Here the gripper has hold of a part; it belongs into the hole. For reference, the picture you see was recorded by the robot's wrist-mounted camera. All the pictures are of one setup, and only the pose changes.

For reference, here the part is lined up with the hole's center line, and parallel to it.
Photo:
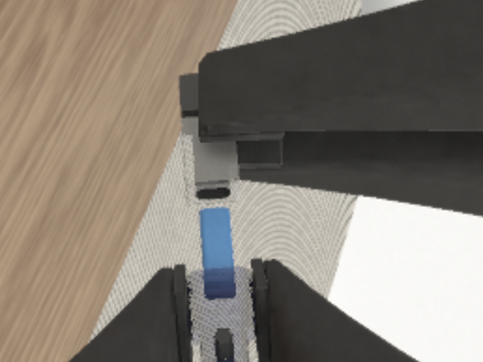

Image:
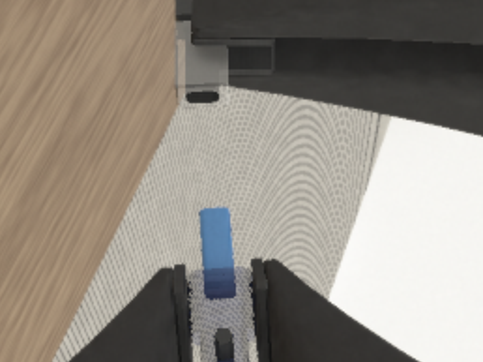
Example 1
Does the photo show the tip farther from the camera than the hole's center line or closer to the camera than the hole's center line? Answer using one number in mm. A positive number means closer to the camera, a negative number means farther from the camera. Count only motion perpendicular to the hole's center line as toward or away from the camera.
-3.0
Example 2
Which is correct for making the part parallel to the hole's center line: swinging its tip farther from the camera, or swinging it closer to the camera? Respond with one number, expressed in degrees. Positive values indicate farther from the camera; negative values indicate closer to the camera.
-3
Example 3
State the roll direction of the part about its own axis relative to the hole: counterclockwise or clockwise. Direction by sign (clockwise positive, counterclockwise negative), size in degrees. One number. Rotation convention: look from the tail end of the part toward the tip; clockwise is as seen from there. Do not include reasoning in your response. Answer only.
0
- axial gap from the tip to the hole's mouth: 20.7 mm

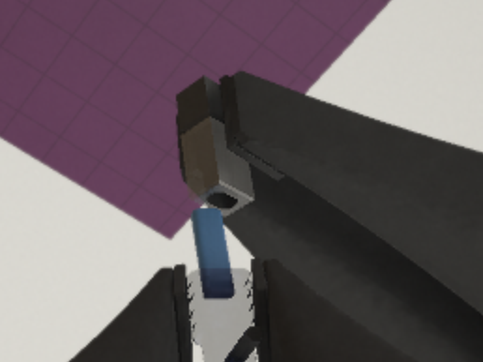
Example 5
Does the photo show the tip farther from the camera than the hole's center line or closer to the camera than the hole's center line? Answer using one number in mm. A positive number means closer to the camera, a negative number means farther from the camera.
-0.3
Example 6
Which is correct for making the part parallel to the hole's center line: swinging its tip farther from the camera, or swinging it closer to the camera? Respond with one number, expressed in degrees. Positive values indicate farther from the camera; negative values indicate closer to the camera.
3
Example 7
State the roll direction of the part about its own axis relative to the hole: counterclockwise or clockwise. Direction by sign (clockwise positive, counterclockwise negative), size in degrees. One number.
-32
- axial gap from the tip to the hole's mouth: 1.7 mm

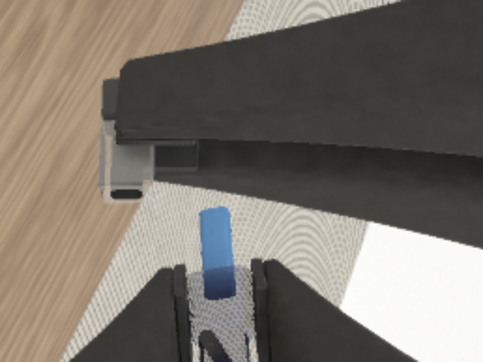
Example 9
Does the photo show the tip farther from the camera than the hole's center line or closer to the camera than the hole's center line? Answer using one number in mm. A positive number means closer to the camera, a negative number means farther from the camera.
7.7
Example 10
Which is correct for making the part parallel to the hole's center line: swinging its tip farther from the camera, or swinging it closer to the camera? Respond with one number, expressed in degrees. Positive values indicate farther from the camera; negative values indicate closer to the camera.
-1
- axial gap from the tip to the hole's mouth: 7.8 mm

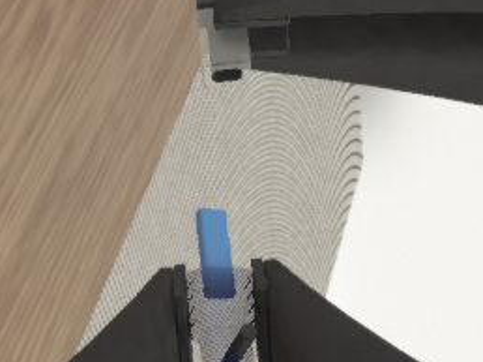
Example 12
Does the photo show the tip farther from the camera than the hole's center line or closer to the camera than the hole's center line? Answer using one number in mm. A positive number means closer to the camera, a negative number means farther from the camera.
6.8
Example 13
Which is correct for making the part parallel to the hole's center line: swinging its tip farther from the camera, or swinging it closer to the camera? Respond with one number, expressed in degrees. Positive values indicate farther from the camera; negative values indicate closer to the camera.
-1
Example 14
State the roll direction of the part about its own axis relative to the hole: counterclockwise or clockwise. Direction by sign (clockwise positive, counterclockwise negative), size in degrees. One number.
16
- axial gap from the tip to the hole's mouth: 33.4 mm

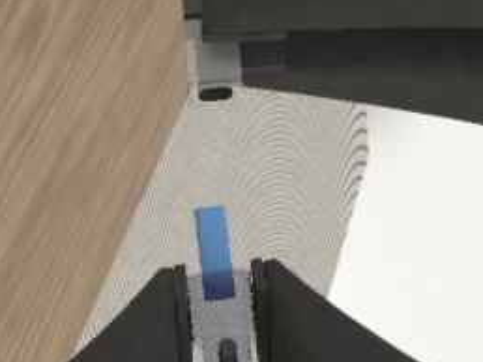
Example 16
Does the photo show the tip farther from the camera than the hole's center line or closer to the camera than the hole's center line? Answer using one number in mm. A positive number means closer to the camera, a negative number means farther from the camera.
-5.0
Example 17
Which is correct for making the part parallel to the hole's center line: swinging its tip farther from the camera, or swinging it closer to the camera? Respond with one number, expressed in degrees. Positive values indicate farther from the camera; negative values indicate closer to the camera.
5
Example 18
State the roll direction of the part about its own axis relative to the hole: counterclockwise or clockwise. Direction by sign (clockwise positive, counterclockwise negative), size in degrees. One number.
0
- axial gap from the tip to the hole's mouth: 19.6 mm

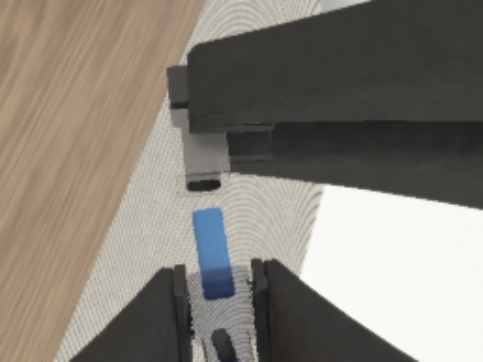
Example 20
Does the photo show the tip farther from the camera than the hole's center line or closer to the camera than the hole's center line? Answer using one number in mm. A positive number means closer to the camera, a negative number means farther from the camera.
-2.0
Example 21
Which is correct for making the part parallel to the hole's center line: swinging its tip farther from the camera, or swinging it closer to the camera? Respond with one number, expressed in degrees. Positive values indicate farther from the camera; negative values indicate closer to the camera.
0
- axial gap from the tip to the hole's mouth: 4.1 mm

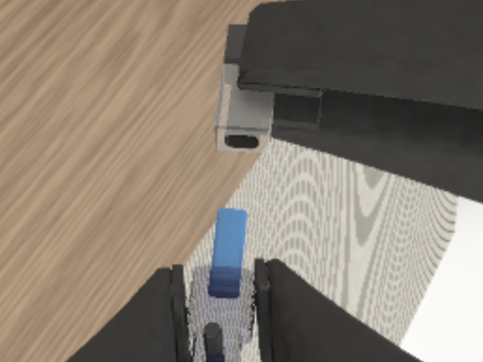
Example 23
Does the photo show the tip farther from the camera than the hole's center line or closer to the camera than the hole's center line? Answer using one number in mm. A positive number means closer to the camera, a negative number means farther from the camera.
-6.0
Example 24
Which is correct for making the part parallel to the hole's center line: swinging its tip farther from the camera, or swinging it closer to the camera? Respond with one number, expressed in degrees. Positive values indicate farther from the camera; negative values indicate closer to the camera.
0
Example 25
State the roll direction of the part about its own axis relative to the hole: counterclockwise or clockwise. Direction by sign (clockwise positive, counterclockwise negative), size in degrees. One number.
-1
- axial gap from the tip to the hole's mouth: 10.4 mm
